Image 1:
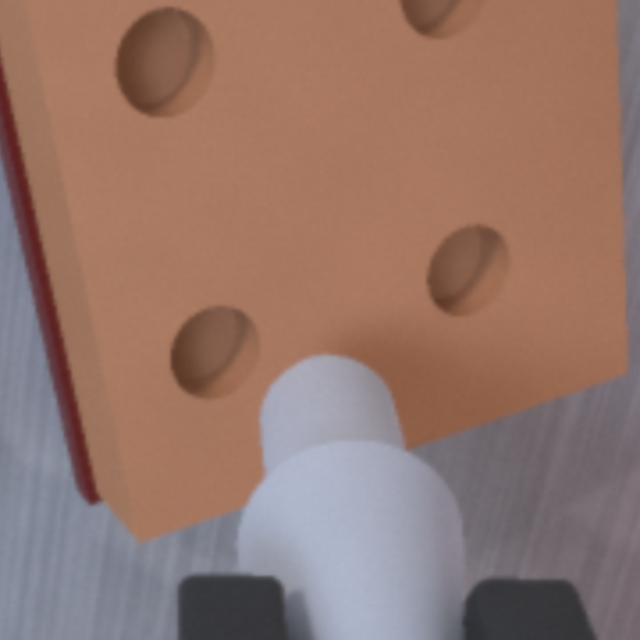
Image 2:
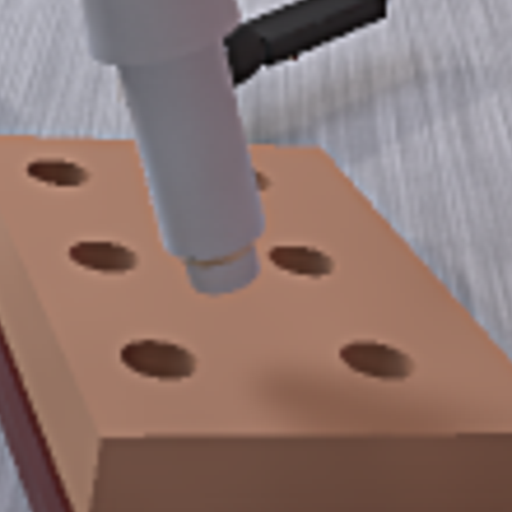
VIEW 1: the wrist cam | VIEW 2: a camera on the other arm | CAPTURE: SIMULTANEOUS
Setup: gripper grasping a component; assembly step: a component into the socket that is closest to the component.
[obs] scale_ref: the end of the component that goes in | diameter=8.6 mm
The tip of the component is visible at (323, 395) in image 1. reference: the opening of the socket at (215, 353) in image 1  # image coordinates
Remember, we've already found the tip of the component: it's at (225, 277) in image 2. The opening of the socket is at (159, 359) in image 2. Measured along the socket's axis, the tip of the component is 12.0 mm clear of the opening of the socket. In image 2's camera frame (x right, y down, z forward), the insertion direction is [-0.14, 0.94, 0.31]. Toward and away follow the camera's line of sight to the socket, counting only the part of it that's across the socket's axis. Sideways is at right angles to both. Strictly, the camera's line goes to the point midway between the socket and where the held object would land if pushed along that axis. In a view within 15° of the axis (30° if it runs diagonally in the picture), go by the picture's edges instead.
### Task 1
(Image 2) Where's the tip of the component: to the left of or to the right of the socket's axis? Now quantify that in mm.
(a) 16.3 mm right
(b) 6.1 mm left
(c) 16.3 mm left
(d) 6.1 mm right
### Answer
d

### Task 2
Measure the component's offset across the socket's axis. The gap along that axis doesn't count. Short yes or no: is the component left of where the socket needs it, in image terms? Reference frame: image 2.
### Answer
No

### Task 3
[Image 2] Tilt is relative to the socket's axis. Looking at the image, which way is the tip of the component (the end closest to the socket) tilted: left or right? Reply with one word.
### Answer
right

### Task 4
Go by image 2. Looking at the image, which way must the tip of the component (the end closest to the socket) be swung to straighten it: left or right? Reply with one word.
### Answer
left

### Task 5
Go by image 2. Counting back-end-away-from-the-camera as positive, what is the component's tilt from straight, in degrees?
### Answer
-4 degrees

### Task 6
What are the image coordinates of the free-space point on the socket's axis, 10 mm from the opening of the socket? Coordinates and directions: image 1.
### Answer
(255, 387)

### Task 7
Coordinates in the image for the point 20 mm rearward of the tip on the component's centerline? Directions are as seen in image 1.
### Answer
(339, 483)

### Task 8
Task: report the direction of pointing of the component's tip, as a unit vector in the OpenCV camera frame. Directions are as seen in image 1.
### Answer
[0.00, -0.49, 0.87]

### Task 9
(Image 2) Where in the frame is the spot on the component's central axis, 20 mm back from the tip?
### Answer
(187, 124)

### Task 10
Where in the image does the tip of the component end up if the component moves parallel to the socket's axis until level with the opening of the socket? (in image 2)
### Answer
(210, 367)

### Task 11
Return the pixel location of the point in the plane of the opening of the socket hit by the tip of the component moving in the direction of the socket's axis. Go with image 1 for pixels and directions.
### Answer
(271, 354)
